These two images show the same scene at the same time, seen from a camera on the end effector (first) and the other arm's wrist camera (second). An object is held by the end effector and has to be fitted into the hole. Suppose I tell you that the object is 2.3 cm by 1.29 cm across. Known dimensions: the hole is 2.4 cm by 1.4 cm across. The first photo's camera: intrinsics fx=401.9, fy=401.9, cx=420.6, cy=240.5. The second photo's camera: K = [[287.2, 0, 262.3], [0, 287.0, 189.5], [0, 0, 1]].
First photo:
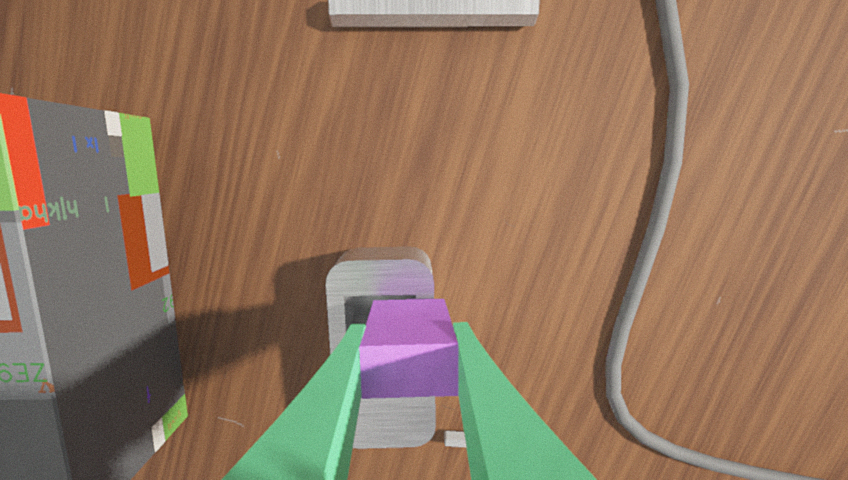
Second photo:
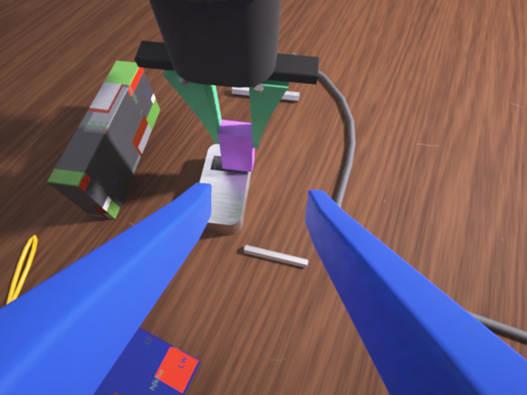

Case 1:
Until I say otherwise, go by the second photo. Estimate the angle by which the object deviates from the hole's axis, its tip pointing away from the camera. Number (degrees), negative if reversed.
-3

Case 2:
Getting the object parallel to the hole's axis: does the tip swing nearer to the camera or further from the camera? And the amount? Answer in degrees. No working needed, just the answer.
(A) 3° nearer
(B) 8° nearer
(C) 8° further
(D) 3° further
D

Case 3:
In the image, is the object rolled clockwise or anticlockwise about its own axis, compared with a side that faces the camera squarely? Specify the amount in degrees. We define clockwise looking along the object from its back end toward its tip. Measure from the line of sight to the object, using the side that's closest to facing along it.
Clockwise, 12°

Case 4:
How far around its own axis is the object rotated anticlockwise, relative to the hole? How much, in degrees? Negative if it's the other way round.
0

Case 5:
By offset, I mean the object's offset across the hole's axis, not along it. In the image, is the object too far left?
No

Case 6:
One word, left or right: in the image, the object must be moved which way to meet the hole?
left

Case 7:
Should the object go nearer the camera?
No

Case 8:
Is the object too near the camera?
Yes

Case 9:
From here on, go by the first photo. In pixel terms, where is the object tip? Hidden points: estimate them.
(409, 318)

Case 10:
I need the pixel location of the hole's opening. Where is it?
(380, 315)

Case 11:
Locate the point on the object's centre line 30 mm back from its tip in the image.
(409, 356)

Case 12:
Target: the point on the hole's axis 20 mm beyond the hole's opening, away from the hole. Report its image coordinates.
(374, 341)

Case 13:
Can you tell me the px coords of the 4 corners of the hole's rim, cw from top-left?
(343, 296), (415, 294), (416, 333), (345, 335)

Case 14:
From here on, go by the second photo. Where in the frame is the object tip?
(238, 163)

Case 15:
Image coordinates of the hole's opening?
(226, 164)

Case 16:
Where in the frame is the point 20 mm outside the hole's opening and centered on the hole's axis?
(224, 148)

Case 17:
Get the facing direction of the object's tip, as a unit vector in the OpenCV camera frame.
[-0.04, 0.53, 0.85]

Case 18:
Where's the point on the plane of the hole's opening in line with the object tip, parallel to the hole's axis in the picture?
(238, 165)

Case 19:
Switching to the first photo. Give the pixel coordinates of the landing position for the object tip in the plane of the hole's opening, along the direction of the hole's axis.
(409, 315)
